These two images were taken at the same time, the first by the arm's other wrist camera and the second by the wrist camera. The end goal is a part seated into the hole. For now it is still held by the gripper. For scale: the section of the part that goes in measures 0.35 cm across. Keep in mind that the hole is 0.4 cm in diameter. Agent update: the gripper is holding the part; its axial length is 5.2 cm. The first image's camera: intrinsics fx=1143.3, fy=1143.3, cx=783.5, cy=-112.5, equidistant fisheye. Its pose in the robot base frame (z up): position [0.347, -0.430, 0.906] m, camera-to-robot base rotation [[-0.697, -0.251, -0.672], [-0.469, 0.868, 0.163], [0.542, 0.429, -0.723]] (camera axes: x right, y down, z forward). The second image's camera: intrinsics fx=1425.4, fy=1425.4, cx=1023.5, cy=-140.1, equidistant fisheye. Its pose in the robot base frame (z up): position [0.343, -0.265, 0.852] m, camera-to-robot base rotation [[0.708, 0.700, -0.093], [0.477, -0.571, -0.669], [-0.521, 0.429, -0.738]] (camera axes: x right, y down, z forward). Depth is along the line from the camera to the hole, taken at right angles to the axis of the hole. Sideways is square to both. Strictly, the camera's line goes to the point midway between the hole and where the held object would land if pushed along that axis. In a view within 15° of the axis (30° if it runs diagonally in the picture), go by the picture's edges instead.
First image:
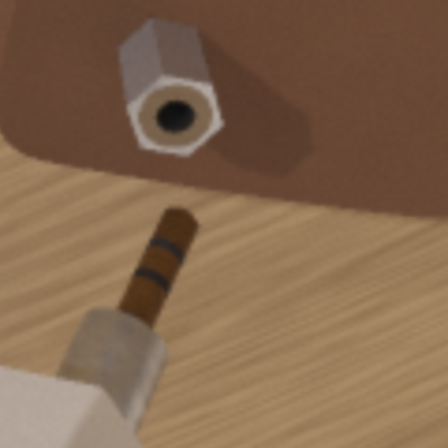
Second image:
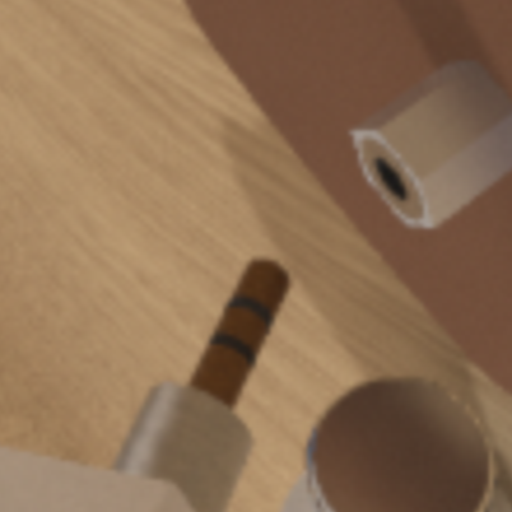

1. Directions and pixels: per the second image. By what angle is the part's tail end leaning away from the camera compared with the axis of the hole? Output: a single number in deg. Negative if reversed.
-24.9
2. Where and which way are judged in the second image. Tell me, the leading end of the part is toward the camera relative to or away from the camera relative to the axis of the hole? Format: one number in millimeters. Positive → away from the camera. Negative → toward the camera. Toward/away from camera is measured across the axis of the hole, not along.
-2
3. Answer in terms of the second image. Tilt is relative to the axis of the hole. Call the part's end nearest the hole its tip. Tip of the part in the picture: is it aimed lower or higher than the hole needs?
higher
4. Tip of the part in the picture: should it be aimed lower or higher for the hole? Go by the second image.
lower
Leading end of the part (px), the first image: (183, 216)
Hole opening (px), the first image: (175, 116)
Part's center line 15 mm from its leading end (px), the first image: (121, 348)
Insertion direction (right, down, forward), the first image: [-0.54, -0.43, 0.72]
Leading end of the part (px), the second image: (271, 270)
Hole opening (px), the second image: (391, 179)
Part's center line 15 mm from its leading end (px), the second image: (194, 433)
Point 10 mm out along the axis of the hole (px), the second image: (292, 252)
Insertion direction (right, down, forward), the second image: [0.52, -0.43, 0.74]
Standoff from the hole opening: 13 mm
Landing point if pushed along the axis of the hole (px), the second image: (400, 175)
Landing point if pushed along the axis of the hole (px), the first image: (164, 131)
